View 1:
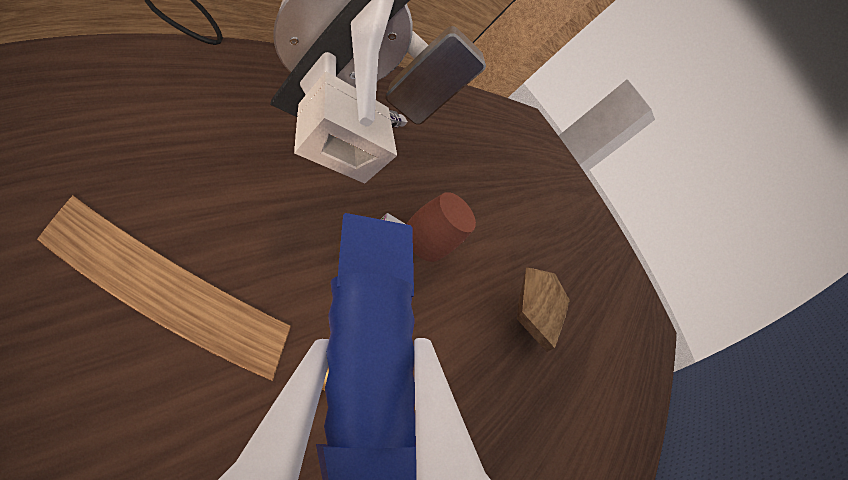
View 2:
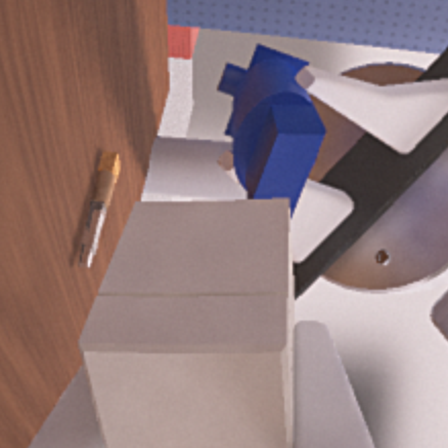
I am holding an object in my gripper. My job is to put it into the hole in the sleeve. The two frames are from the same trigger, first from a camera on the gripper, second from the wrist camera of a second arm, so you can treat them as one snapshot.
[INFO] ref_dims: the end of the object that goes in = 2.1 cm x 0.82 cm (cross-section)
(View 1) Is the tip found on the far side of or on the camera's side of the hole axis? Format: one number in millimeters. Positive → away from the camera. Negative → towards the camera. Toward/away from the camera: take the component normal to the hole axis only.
-4.6
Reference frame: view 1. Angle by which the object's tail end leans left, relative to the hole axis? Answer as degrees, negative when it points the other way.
+8
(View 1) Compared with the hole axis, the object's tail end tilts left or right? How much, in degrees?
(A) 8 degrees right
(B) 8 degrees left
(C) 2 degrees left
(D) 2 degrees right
B
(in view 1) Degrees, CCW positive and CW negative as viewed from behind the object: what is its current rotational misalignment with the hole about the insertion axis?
23°
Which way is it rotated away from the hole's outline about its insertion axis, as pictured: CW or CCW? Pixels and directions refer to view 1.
CCW
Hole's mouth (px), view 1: [346, 153]
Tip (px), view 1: [374, 225]
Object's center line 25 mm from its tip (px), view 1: [372, 305]
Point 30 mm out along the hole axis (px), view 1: [351, 221]
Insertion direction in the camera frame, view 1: [-0.18, -0.86, 0.48]
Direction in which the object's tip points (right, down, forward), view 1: [-0.04, -0.87, 0.50]
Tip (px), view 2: [284, 178]
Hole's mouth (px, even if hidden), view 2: [222, 307]
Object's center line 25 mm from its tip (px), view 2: [275, 139]
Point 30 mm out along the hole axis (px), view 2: [237, 205]
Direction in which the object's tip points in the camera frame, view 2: [0.10, 0.24, -0.97]
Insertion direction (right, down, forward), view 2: [0.01, 0.34, -0.94]
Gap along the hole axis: 35.4 mm
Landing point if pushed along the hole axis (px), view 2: [280, 292]
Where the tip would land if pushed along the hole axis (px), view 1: [365, 143]
